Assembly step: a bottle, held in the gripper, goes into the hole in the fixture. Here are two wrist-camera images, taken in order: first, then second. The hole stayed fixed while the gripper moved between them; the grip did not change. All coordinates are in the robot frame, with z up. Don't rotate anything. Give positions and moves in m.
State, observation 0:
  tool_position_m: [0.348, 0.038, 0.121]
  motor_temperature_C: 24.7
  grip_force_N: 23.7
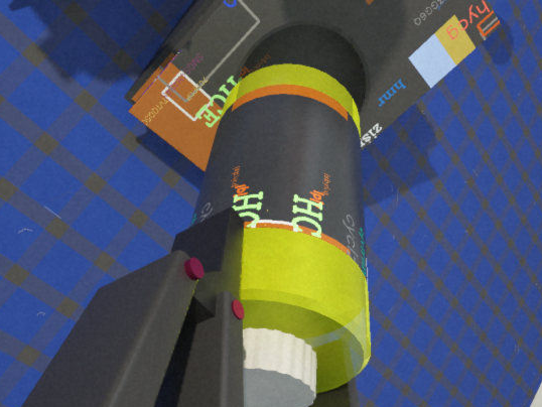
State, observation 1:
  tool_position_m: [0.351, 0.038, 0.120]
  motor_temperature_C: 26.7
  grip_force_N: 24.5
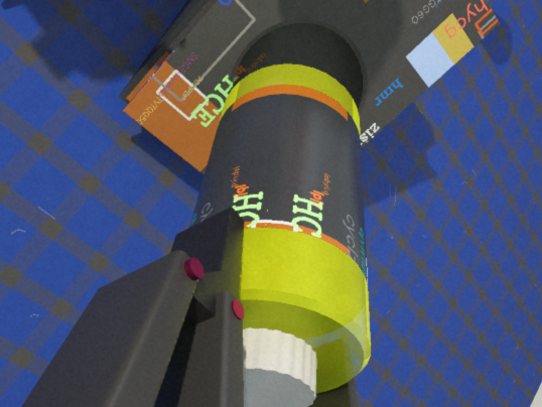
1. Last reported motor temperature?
26.7 C

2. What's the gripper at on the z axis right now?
0.120 m

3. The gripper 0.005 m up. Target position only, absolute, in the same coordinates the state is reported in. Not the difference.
[0.351, 0.038, 0.125]
